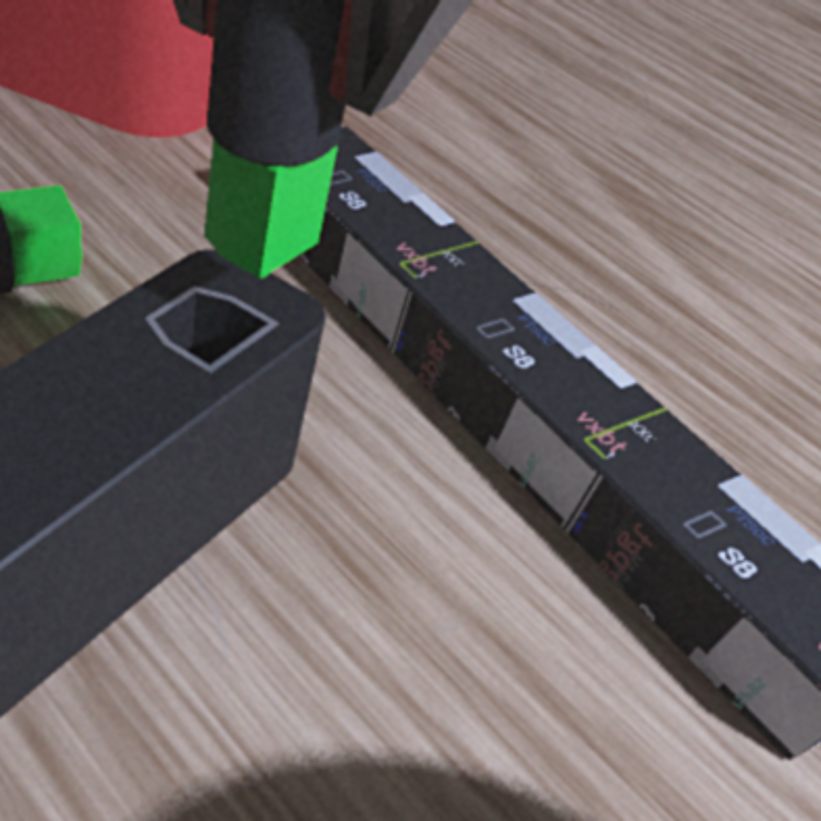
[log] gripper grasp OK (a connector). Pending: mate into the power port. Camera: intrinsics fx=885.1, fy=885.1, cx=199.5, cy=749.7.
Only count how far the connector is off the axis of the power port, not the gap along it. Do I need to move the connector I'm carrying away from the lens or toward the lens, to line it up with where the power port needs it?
I need to move it toward the lens.
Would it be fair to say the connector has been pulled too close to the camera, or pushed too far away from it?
pushed
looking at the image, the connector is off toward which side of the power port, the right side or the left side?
the right side
